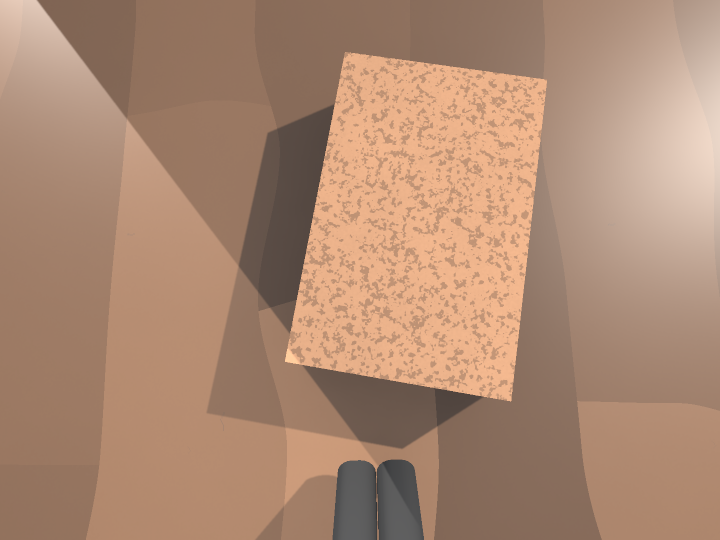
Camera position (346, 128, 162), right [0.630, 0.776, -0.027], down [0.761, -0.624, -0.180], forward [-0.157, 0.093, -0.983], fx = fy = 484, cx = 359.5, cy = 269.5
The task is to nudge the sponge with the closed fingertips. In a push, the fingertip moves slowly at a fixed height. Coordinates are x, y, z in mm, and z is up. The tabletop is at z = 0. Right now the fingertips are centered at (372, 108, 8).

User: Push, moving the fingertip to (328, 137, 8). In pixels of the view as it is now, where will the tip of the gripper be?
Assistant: (358, 293)

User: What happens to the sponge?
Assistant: It slides, and turns clockwise by about 10° (seen from above).

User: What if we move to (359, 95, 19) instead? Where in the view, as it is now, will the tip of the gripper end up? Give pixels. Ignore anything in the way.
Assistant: (311, 468)

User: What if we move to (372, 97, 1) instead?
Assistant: (348, 486)
